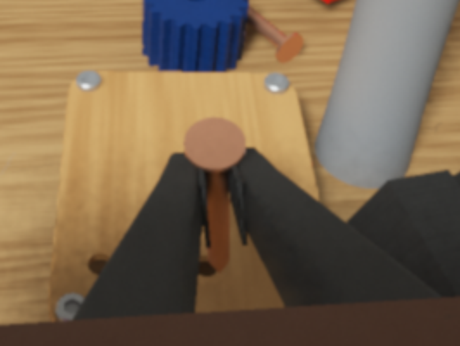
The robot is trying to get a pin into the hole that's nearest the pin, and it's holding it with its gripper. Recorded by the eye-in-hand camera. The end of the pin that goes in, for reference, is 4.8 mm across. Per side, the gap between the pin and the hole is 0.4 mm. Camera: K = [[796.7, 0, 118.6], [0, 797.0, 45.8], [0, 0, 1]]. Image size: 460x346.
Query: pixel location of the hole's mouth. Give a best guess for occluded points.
(205, 265)

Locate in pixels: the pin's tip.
(219, 271)

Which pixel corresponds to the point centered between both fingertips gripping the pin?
(215, 175)

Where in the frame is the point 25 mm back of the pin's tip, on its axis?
(217, 215)

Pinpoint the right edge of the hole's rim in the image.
(218, 268)

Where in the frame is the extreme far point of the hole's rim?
(207, 255)

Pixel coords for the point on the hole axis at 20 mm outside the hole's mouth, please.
(212, 209)

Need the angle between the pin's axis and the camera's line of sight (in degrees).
25

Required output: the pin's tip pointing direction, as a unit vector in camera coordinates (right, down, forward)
[0.11, 0.65, 0.75]

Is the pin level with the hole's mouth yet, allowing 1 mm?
Yes

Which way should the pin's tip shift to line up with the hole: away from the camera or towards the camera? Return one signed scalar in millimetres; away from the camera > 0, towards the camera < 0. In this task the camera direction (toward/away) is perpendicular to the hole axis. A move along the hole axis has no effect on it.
1

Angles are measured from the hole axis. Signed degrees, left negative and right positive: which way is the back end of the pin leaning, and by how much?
-5°

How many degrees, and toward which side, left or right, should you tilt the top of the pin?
5 degrees, right

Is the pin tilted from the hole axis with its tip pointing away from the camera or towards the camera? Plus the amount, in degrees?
9° away

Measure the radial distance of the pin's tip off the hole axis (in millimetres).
3
